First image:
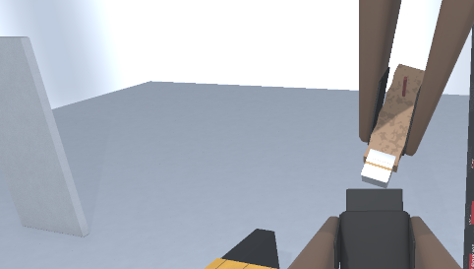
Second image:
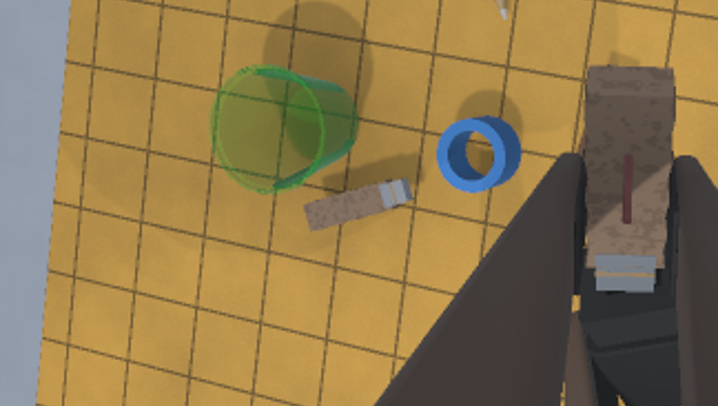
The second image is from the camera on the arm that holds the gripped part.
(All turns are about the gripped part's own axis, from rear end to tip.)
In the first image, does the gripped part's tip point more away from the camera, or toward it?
toward
